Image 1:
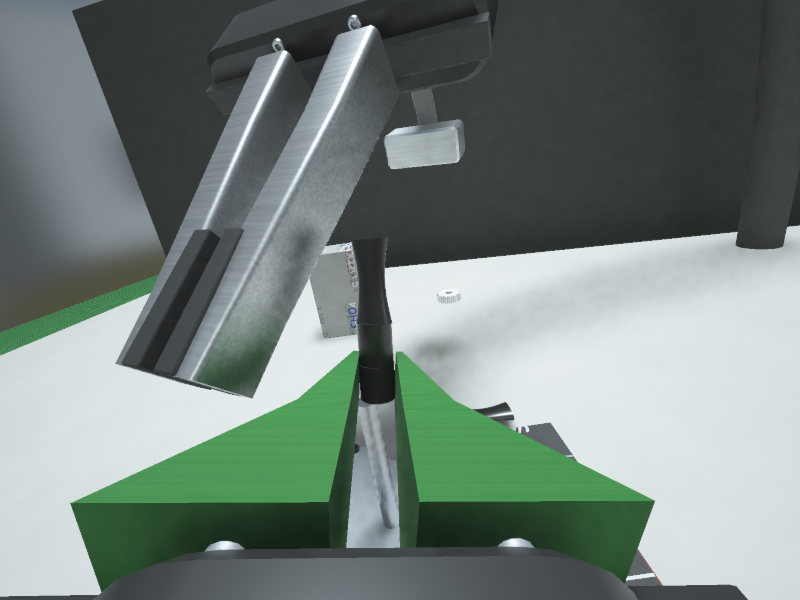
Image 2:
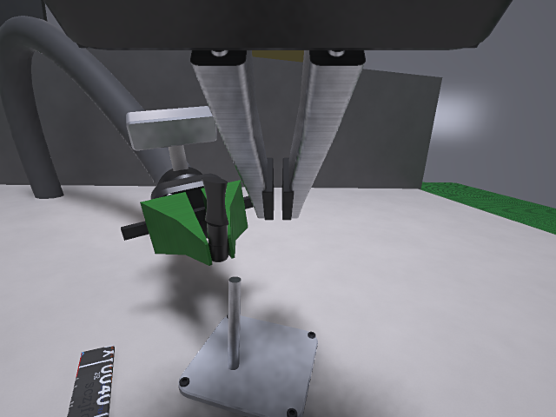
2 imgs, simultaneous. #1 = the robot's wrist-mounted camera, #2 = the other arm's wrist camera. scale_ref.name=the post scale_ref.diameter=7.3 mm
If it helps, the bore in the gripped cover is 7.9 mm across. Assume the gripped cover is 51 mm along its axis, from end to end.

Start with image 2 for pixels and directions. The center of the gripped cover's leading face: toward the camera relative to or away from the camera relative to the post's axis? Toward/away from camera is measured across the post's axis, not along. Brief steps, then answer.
Image 2: bottom at (218, 256), post at (235, 279)
Image 1: bottom at (378, 397), post at (366, 400)
Let g be the gap along the axis, d the offset away from image 2's camera, and s the offset to the right in image 2
s ≈ -9.6 mm
In image 2 it looks 13.7 mm out along the axis: 0.87 g + 0.49 d + 0.01 s = 13.7
In image 1 it looks 0.1 mm out along the axis: 0.82 g - 0.52 d + 0.24 s = 0.1
Solving: g = 9.8 mm, d = 10.8 mm
Final answer: Away

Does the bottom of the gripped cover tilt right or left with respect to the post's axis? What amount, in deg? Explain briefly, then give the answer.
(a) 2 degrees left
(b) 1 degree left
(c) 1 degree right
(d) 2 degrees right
Bottom at (218, 256)
50 mm back along its center line: (214, 181)
If it were straight, that would be at (219, 174)
The difference has a component of 3.8 px left
At about 1.88 px/mm, that's 3.8 / 1.88 = 2.0 mm
Its upper end leans asin(2.0 / 50) = 2° that way, so its bottom points right
Final answer: d

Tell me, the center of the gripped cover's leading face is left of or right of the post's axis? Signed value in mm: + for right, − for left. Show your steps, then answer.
Bottom at (218, 256), post at (235, 279)
Gap along the axis ≈ 9.8 mm
Pushed straight on, it lands at (218, 271)
Its miss has a component of 16.2 px left
Scale that way ≈ 1.69 px/mm
Offset = 16.2 / 1.69 = 9.6 mm
Final answer: -9.6

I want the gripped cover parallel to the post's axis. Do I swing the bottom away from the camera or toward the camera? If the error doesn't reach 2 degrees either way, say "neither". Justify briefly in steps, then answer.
If it were straight, the gripped cover would be seen about 65° from end-on
It's seen about 51° from end-on
Its upper end leans 65 - 51 = 14° toward the camera, so its bottom points away from the camera
Final answer: Toward
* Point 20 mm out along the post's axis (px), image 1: (356, 353)
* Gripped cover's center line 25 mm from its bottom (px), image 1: (373, 321)
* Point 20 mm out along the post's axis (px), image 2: (235, 248)
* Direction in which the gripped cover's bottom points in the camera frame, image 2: [-0.05, 0.87, 0.49]
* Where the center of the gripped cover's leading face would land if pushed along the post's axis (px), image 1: (383, 421)
